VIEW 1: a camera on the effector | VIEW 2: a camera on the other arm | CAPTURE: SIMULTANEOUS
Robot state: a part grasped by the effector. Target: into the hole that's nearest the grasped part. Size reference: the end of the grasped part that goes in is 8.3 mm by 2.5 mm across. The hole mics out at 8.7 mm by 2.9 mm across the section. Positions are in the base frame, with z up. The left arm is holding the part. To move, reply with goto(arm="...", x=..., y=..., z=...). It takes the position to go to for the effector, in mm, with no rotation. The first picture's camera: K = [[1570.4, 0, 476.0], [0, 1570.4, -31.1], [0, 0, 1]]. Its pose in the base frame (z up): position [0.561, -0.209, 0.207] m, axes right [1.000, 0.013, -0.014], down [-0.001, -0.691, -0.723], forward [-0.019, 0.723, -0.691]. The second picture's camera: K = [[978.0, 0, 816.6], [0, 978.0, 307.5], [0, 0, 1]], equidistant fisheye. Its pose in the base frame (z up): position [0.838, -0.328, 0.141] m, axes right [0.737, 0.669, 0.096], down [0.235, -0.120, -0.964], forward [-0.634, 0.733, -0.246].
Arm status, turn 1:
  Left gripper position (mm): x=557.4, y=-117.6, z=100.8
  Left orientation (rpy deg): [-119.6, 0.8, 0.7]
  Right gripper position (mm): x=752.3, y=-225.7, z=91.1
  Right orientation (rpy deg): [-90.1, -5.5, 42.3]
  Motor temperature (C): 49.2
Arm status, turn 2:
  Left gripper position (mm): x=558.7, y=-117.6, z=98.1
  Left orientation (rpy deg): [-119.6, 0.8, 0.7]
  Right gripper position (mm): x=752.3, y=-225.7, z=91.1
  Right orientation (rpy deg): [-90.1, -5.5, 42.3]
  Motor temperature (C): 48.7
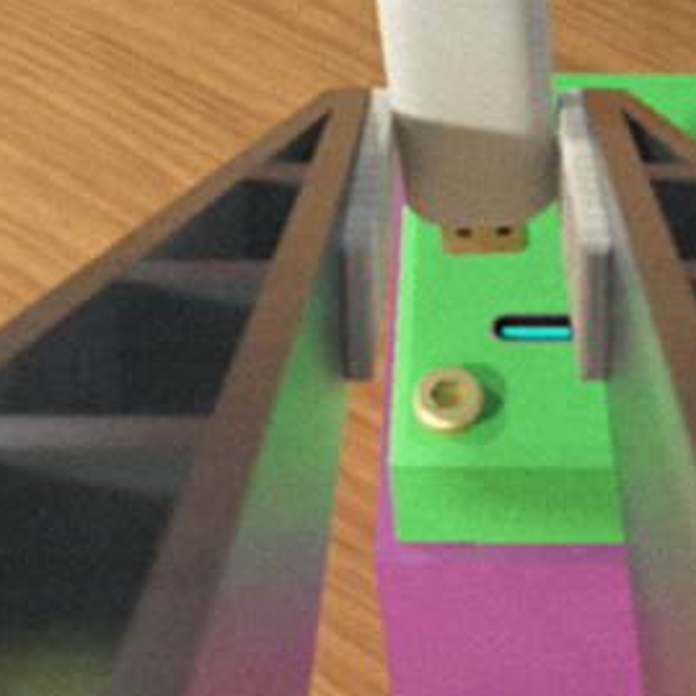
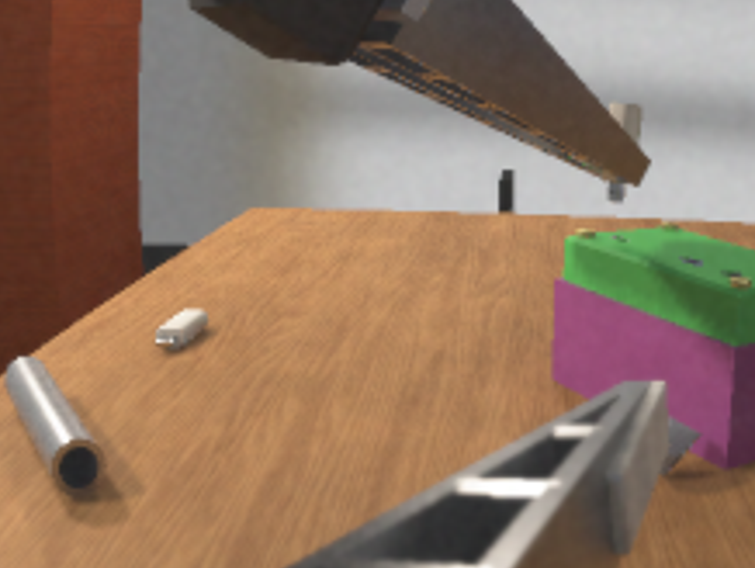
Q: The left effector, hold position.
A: goto(arm="left", x=558.7, y=-117.6, z=98.1)

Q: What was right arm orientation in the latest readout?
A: [-90.1, -5.5, 42.3]

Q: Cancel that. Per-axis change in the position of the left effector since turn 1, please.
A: x=1.3, y=0.0, z=-2.7
